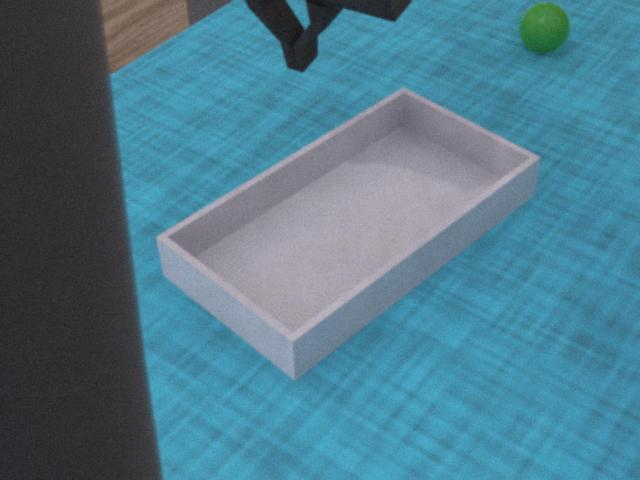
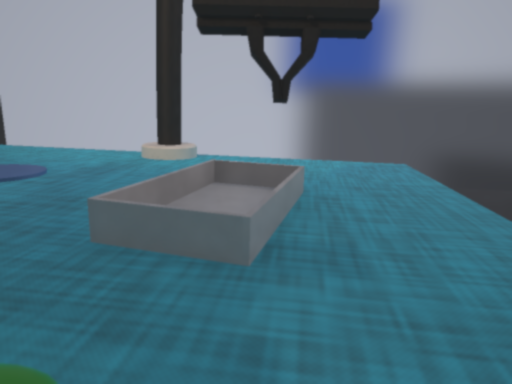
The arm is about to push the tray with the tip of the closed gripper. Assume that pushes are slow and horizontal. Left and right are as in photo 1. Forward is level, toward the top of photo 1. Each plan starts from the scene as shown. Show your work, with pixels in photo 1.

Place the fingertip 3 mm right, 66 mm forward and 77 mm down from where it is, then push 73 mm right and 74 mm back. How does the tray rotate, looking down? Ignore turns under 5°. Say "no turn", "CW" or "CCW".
Center of mass: (356, 222)
Path: (313, 112) to (443, 186)
Looking along the push, its line passes 54 mm left of the center of mass.
Pushing on the left turns it clockwise.
Answer: CW

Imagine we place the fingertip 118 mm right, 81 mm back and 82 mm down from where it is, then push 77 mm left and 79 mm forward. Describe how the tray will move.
Center of mass: (356, 222)
Path: (542, 286) to (379, 188)
Looking along the push, its line passes 33 mm right of the center of mass.
Pushing on the right turns it counterclockwise.
Answer: It slides, and turns counterclockwise by about 35° (seen from above).

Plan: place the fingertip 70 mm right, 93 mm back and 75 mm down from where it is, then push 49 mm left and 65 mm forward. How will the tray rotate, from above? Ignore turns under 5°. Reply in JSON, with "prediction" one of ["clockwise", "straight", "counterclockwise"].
Center of mass: (356, 222)
Path: (449, 295) to (345, 210)
Looking along the push, its line passes 1 mm left of the center of mass.
That leaves almost no lever to turn it.
Answer: {"prediction": "straight"}

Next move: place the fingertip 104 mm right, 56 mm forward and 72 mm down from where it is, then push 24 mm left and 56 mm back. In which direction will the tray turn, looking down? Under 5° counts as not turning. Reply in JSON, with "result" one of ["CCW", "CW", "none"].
Center of mass: (356, 222)
Path: (481, 113) to (451, 172)
Looking along the push, its line passes 36 mm left of the center of mass.
Pushing on the left turns it clockwise.
Answer: {"result": "CW"}

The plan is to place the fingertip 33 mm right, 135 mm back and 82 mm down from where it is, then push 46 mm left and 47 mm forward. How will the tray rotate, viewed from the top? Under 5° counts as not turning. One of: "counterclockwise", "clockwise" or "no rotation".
Center of mass: (356, 222)
Path: (376, 372) to (278, 299)
Looking along the push, its line passes 66 mm left of the center of mass.
Pushing on the left turns it clockwise.
Answer: clockwise

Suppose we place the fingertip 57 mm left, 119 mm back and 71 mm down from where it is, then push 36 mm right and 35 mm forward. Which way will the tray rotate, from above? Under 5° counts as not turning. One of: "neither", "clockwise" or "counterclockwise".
Center of mass: (356, 222)
Path: (181, 334) to (261, 279)
Looking along the push, its line passes 1 mm right of the center of mass.
That leaves almost no lever to turn it.
Answer: neither

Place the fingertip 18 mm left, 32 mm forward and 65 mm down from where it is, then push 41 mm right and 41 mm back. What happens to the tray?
Center of mass: (356, 222)
Path: (275, 130) to (347, 173)
Looking along the push, its line passes 15 mm left of the center of mass.
Pushing on the left turns it clockwise.
Answer: It slides, and turns clockwise by about 5° (seen from above).

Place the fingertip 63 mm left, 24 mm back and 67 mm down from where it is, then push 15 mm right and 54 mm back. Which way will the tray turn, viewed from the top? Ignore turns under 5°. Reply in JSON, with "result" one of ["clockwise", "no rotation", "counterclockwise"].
Center of mass: (356, 222)
Path: (188, 196) to (208, 266)
Looking along the push, its line passes 83 mm right of the center of mass.
Pushing on the right turns it counterclockwise.
Answer: {"result": "counterclockwise"}
